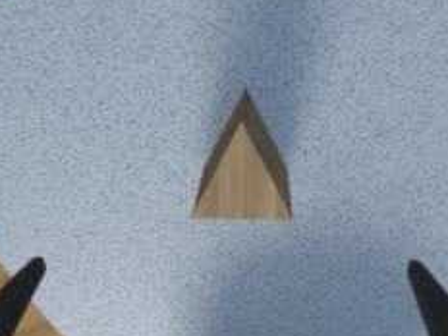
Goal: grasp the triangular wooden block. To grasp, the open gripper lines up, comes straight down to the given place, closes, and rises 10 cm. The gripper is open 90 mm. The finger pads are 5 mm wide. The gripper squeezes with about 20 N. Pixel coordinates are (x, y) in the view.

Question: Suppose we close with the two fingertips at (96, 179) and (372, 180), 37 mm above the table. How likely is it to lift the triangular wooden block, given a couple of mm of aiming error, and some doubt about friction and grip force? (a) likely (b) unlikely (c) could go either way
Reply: c
